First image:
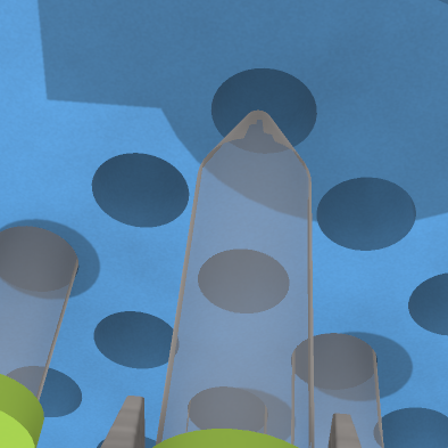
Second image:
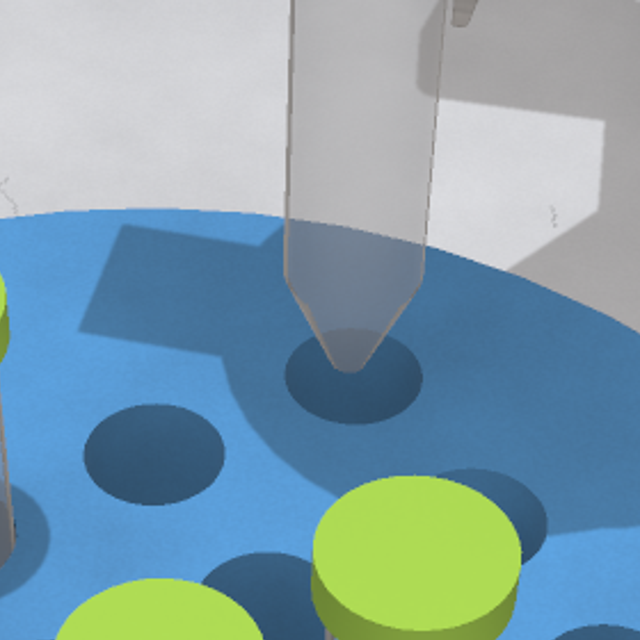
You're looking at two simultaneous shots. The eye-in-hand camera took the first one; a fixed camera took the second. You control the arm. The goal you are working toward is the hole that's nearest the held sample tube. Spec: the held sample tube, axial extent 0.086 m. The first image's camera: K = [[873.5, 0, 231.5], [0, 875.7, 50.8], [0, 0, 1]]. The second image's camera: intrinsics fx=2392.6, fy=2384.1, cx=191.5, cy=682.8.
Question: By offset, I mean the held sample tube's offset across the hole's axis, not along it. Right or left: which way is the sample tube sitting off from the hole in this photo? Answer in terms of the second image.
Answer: left
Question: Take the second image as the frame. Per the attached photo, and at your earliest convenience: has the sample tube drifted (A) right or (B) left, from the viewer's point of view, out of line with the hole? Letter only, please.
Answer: B
